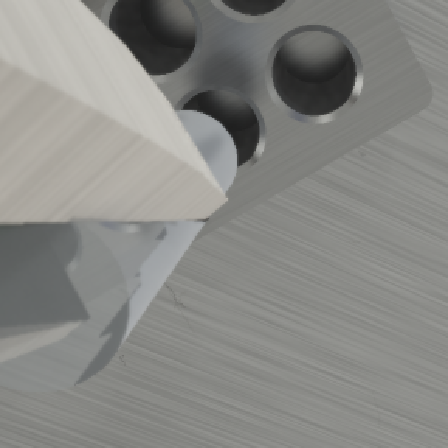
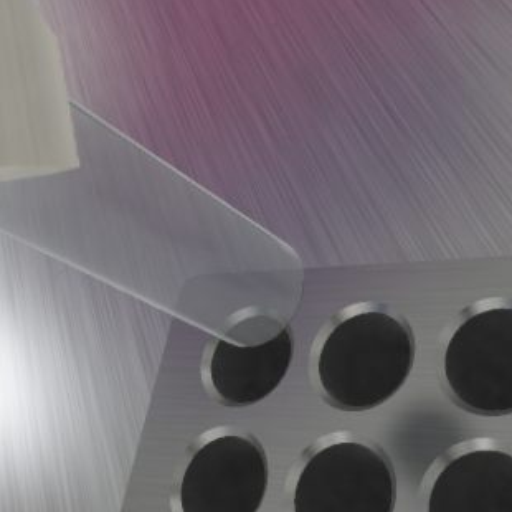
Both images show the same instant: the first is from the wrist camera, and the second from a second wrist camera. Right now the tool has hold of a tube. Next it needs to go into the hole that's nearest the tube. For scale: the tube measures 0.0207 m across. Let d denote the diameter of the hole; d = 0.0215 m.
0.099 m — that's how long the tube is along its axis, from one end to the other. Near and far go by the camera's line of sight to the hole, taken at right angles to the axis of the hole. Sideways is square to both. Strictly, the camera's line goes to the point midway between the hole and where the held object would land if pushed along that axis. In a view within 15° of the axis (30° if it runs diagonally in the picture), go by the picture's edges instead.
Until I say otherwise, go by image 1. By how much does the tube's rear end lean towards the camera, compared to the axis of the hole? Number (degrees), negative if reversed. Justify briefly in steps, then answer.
If it were straight, the tube would be seen about 18° from end-on
It's seen about 13° from end-on
Its rear end leans 18 - 13 = 5° towards the camera, so its tip points away from the camera
=> 5
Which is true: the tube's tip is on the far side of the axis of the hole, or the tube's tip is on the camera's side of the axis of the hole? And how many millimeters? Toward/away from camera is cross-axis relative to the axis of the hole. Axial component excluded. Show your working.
Image 1: tip at x=189, y=158, hole at x=217, y=132
Image 2: tip at x=258, y=293, hole at x=360, y=354
Let g be the gap along the axis, d the offset away from image 1's camera, and s the offset to the right in image 1
s ≈ -3.5 mm
In image 1 it looks 7.4 mm out along the axis: 0.27 g + 0.96 d + 0.03 s = 7.4
In image 2 it looks 20.7 mm out along the axis: 0.57 g - 0.26 d + 0.78 s = 20.7
Solving: g = 39.6 mm, d = -3.3 mm
=> Camera's side, 3.3 mm
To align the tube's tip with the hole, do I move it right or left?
Right
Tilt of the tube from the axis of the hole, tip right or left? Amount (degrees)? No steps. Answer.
Right, 5 deg
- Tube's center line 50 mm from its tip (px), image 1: x=136, y=206
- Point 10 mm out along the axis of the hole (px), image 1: x=213, y=143
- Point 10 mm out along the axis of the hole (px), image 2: x=339, y=335
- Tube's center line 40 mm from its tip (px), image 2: x=112, y=208
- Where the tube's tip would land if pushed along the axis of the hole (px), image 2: x=353, y=376
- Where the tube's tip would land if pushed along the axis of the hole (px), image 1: x=209, y=115
